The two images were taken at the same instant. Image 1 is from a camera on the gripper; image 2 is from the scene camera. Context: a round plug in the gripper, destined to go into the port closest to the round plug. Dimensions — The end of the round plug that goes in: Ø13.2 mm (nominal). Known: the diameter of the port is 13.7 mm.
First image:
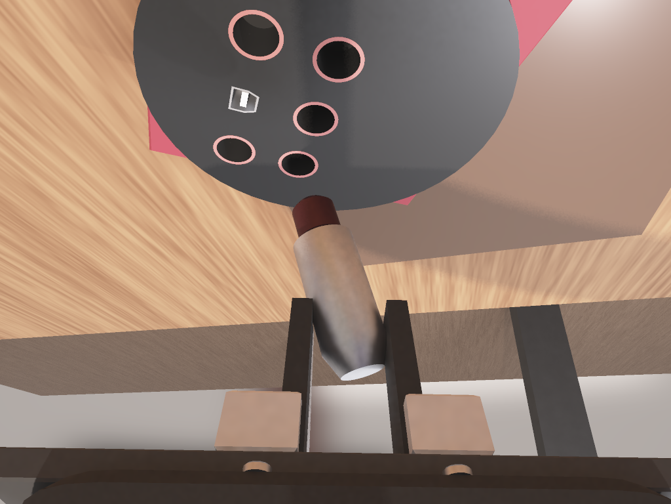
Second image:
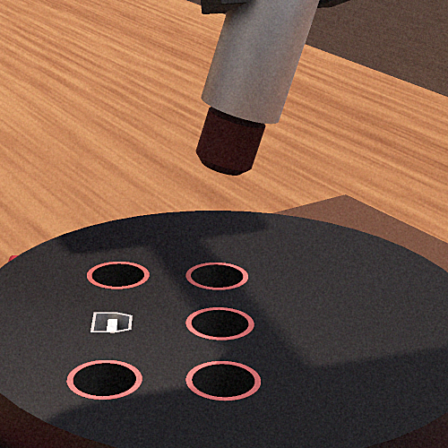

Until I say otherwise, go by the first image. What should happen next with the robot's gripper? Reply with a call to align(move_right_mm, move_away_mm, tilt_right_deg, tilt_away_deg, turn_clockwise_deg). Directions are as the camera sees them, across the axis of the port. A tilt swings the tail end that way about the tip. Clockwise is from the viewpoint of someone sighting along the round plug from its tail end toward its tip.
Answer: align(0.1, 2.1, -16, 0, 0)
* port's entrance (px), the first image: (315, 119)
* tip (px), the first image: (311, 204)
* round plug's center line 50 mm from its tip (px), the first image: (358, 358)
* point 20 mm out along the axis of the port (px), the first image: (313, 162)
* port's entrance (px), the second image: (219, 323)
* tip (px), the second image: (221, 167)
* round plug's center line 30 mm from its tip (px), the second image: (262, 38)
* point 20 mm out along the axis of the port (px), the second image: (221, 246)
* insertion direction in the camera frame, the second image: [-0.01, 0.91, 0.41]
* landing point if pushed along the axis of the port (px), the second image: (217, 319)
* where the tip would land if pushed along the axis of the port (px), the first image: (315, 115)
